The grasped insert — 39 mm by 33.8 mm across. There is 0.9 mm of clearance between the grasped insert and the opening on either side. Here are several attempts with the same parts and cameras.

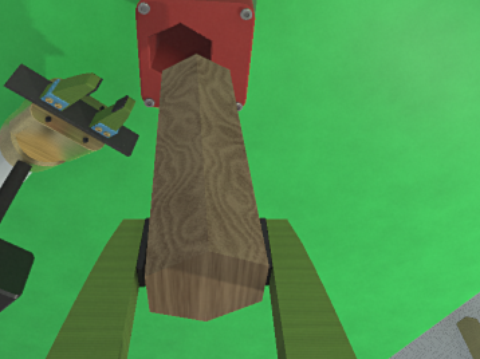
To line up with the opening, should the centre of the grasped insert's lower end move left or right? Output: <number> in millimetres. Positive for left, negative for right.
12
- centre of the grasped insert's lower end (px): (196, 86)
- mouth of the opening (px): (180, 55)

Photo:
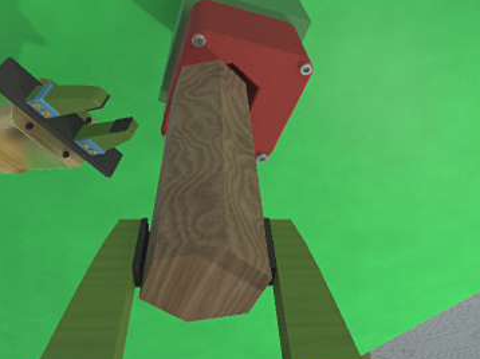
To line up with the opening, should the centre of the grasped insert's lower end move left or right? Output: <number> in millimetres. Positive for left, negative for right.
-6
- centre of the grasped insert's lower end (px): (208, 90)
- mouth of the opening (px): (220, 96)

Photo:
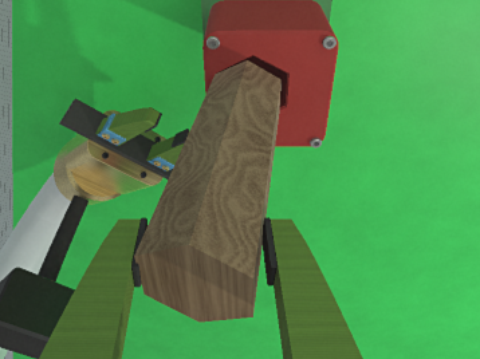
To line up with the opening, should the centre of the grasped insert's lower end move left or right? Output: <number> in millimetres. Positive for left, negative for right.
-3
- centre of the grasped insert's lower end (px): (247, 92)
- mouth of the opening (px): (252, 90)

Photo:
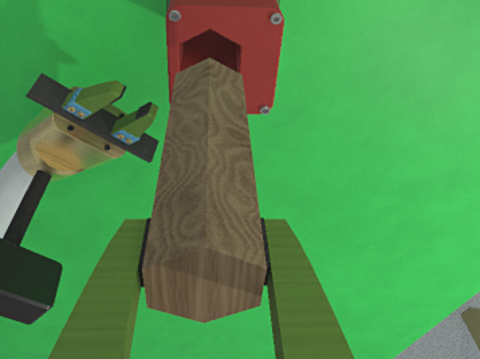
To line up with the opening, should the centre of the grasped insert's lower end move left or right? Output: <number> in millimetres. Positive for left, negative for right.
0
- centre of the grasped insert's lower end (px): (208, 90)
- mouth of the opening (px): (209, 61)

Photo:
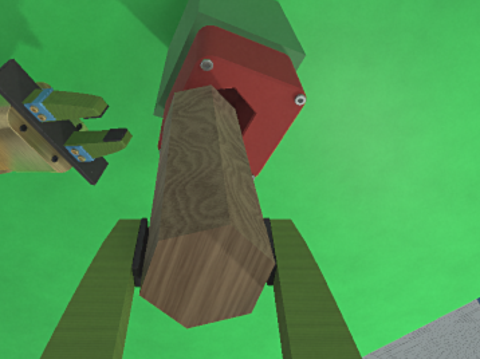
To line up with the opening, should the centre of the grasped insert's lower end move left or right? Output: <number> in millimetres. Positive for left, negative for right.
-11
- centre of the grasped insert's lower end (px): (199, 117)
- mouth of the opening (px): (218, 117)

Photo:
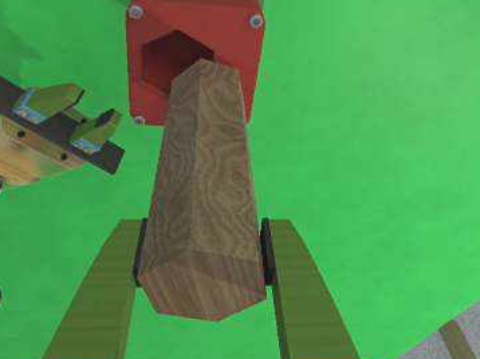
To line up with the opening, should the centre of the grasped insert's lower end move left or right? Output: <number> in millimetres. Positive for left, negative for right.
17
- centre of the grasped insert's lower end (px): (208, 90)
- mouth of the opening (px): (176, 67)
